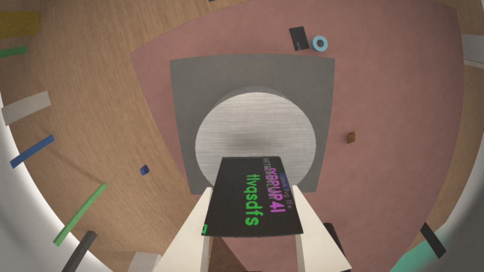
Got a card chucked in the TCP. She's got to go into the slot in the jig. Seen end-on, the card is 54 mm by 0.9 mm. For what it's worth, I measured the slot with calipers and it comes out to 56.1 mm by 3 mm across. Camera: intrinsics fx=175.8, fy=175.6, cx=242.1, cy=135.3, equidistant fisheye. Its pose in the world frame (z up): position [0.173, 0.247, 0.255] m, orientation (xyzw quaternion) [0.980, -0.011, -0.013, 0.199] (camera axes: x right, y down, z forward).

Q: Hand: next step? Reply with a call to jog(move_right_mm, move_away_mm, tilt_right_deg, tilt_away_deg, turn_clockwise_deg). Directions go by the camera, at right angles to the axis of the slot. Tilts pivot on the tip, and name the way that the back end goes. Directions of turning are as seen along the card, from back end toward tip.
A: jog(-0.3, 4.2, 1, 2, 1)
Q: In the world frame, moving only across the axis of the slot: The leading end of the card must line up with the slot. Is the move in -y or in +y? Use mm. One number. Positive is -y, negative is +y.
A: 4
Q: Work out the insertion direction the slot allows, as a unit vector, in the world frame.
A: [0.00, 0.00, -1.00]
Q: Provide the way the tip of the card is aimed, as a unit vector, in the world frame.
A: [0.01, -0.03, -1.00]
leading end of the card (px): (251, 158)
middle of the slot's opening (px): (250, 157)
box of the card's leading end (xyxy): [223, 157, 278, 159]
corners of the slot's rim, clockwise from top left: (221, 156), (279, 155), (279, 158), (222, 159)
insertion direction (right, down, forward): [0.02, -0.39, 0.92]
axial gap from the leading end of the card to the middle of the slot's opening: 8 mm
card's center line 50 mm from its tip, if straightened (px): (252, 195)
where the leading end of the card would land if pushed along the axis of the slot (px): (250, 154)
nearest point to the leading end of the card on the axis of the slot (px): (251, 162)
